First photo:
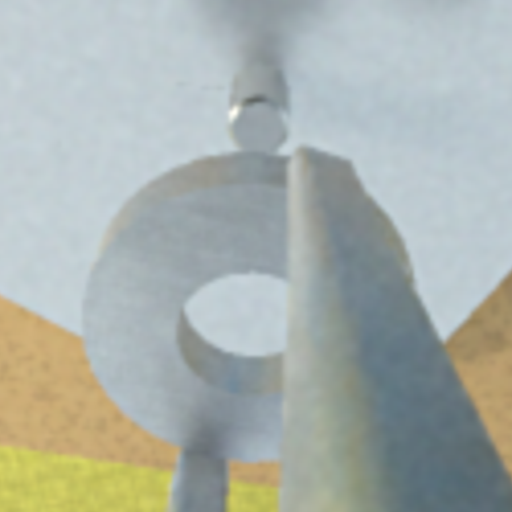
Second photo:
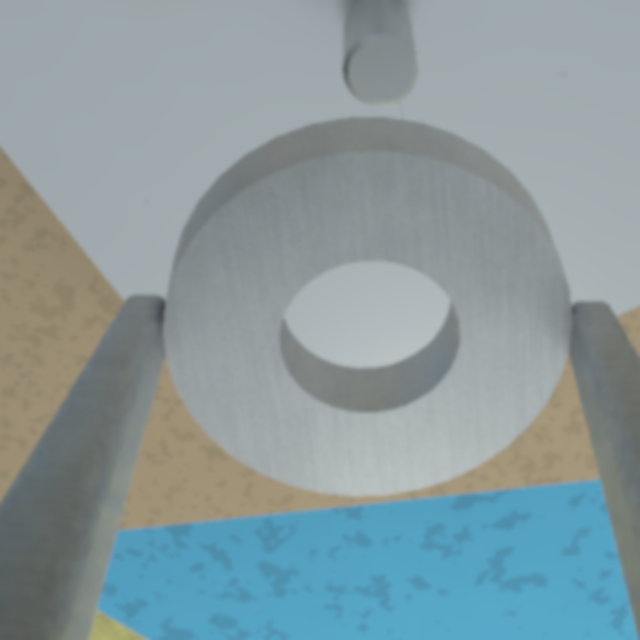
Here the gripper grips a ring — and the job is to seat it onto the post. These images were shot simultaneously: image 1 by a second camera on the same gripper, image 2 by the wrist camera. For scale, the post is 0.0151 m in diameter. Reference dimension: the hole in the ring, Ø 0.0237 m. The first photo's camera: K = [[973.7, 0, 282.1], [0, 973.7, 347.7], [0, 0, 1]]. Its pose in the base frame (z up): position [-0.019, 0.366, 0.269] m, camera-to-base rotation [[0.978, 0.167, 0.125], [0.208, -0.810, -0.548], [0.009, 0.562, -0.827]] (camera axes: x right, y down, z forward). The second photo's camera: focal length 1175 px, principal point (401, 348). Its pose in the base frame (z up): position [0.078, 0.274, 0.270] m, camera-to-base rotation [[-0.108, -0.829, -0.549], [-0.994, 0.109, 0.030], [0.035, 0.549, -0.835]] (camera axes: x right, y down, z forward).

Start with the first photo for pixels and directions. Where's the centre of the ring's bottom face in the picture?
(253, 299)

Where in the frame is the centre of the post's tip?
(258, 128)

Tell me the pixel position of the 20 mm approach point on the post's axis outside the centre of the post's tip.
(257, 161)

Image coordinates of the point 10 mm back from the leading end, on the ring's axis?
(251, 334)

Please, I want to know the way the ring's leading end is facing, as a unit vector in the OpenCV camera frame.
[0.01, -0.59, 0.81]

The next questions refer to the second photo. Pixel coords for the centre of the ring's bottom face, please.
(366, 297)

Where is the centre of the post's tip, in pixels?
(380, 72)

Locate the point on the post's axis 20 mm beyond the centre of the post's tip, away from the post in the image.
(382, 111)

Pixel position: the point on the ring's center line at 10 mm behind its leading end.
(370, 336)

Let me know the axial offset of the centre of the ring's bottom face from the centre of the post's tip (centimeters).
8.5 cm

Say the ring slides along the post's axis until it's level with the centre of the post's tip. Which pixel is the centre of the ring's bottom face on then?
(362, 77)

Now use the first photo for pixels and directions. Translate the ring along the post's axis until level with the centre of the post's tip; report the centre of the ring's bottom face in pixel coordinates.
(258, 113)

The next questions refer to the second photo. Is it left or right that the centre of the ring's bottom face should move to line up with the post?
Right

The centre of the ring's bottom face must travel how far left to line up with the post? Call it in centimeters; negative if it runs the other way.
-0.4

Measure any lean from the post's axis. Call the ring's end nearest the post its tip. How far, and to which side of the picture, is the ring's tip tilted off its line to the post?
2° to the left

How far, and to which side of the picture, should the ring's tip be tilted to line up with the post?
2° to the right

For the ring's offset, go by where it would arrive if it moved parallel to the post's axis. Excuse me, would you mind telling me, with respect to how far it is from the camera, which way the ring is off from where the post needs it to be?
Too far from the camera

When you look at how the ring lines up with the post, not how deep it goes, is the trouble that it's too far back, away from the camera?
Yes

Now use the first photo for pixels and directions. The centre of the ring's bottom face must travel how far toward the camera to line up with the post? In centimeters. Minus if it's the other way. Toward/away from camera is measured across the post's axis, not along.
-0.4

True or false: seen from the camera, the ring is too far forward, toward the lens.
True
